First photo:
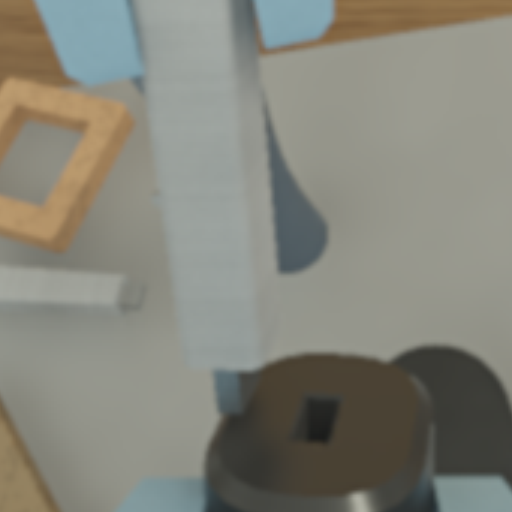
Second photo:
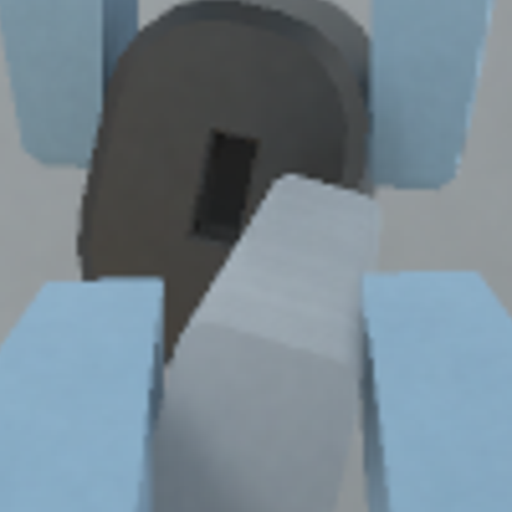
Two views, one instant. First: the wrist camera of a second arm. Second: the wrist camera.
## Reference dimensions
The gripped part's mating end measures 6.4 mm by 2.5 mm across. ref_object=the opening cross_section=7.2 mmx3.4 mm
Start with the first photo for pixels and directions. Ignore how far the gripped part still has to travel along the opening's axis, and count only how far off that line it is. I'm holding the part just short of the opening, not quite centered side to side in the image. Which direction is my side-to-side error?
Leftward.
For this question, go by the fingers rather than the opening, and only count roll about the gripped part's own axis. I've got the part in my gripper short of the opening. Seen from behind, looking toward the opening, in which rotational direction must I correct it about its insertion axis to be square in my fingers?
Counter-clockwise
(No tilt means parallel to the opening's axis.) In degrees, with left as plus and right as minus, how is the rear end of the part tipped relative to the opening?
+4°
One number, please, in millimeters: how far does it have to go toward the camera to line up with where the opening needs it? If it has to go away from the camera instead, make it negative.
+2.8 mm
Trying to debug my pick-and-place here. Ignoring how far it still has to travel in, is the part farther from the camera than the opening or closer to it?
Farther
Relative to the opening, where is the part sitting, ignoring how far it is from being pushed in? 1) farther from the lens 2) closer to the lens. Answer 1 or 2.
1
